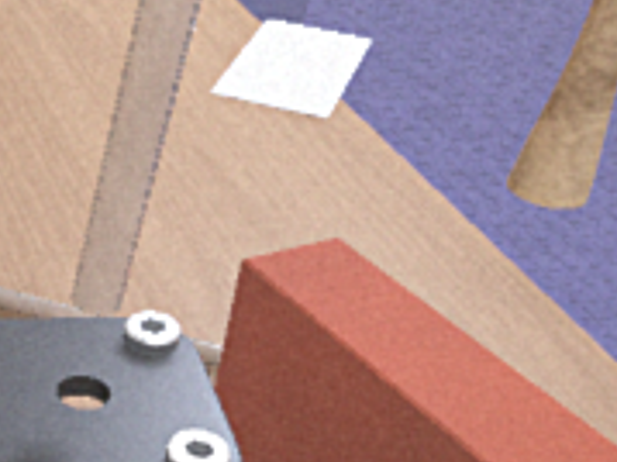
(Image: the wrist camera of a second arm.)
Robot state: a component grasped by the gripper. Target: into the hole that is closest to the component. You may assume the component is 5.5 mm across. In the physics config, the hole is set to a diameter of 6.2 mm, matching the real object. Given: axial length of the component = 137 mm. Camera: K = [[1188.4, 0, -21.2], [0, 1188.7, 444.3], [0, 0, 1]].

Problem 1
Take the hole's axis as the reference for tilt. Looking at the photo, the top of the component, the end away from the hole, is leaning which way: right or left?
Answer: right
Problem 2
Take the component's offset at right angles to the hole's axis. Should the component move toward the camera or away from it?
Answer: toward
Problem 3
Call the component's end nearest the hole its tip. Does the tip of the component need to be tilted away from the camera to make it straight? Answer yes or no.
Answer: yes
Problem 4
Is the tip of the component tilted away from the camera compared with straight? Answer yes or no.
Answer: no
